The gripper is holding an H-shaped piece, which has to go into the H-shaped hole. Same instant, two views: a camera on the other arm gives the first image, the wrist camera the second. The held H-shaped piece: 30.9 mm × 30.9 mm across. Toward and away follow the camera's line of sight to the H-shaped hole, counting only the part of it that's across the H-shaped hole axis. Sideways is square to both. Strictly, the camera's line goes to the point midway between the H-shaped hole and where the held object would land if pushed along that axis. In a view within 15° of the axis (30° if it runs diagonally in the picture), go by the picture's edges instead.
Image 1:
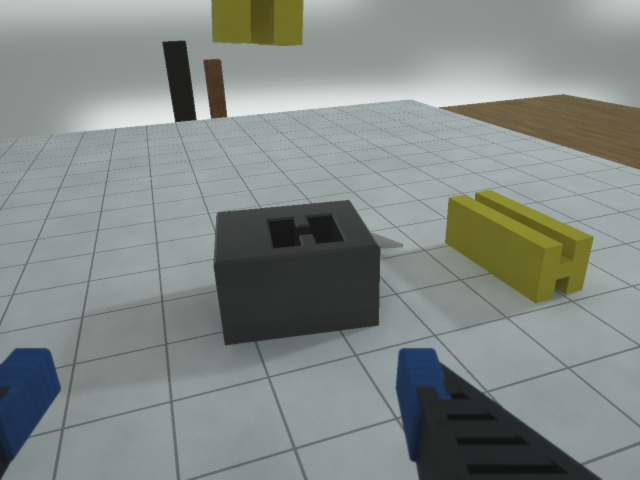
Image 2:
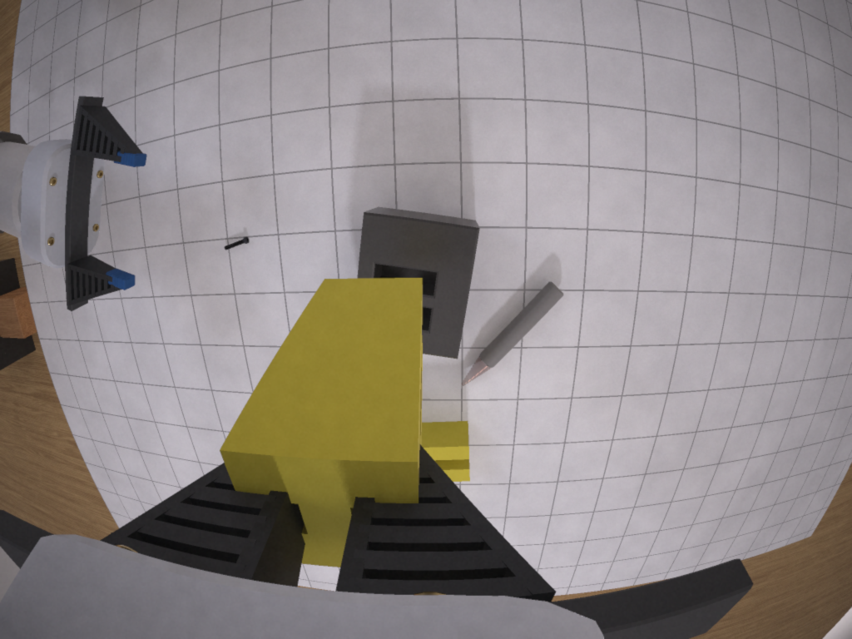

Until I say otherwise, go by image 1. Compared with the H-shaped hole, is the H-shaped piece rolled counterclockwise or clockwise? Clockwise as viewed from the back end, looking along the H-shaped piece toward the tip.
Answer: Counterclockwise
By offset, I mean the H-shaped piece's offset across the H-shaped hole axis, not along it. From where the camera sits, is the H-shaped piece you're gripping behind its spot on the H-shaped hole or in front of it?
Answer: In front
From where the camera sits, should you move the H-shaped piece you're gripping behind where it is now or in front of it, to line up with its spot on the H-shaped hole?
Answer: Behind
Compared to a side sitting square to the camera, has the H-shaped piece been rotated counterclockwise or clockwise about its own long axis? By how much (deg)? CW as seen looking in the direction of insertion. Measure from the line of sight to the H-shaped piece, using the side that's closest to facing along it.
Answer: Counterclockwise, 10°
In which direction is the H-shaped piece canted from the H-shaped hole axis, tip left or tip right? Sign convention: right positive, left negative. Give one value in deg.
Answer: -5
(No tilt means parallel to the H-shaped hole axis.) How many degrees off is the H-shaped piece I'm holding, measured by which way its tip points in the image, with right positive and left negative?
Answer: -5°
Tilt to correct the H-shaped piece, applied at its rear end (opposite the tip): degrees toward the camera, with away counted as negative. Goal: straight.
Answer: 5°
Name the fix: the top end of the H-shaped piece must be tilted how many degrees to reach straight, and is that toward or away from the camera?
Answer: 5 degrees toward the camera
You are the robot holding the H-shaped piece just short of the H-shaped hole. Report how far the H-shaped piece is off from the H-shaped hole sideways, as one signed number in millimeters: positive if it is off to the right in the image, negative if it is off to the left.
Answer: -16 mm
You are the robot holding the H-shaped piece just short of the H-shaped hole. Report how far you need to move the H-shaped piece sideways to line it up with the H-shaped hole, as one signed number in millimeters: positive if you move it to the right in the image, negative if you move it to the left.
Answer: +16 mm
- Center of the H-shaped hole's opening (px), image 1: (304, 229)
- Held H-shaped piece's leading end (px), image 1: (255, 43)
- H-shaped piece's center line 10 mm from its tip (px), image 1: (255, 16)
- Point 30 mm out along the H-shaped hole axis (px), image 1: (301, 169)
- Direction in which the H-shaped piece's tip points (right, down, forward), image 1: [-0.04, 0.94, 0.34]
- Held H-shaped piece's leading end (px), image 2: (375, 323)
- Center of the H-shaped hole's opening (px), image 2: (401, 298)
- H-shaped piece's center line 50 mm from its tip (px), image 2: (351, 419)
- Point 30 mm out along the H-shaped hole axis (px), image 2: (393, 316)
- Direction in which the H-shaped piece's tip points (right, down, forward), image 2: [0.00, -0.42, 0.91]
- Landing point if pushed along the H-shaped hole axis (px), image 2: (404, 268)
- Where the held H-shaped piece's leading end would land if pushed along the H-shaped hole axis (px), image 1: (271, 232)
